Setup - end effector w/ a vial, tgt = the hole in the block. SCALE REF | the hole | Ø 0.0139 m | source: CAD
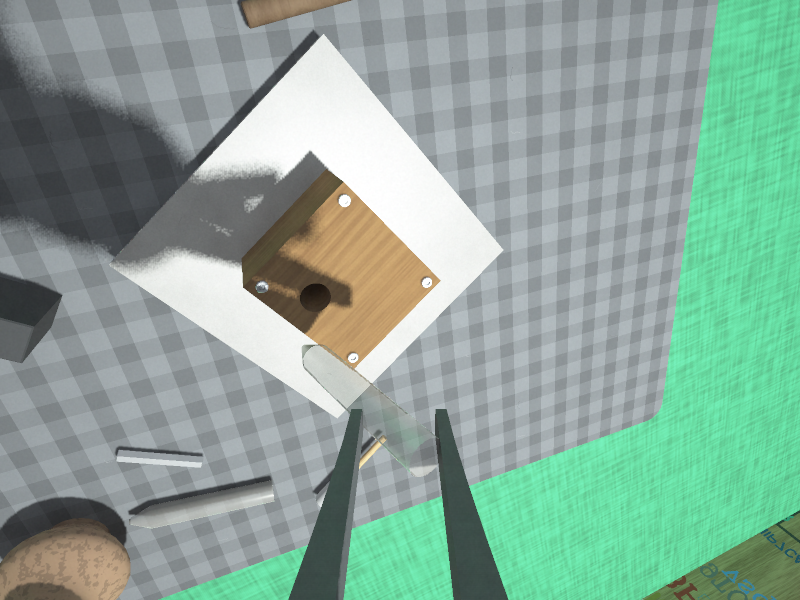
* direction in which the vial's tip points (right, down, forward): [-0.59, -0.31, 0.75]
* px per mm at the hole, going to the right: 2.3
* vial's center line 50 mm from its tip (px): (366, 403)
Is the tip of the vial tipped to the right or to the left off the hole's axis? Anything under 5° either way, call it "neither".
left
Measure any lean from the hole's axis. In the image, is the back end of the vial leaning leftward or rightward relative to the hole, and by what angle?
Rightward, 17°
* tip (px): (304, 347)
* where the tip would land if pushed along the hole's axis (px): (300, 332)
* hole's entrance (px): (315, 297)
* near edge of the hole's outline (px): (311, 284)
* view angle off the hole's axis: 23°
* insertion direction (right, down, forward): [-0.31, -0.37, 0.88]
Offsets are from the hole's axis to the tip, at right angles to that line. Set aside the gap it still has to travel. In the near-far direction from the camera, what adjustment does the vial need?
Move it nearer the camera.
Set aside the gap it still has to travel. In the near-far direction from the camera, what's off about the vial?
It's too far from the camera.
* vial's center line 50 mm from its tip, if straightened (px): (324, 416)
